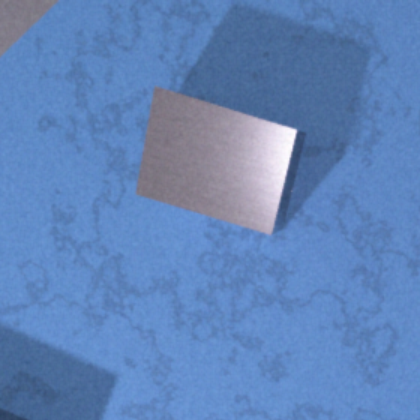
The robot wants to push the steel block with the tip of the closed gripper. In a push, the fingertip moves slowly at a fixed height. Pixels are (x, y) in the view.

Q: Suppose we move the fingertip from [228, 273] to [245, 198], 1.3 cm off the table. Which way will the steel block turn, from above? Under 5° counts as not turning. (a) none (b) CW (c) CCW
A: c

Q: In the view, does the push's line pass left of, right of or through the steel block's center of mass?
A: Right of it

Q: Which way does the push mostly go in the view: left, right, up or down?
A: up
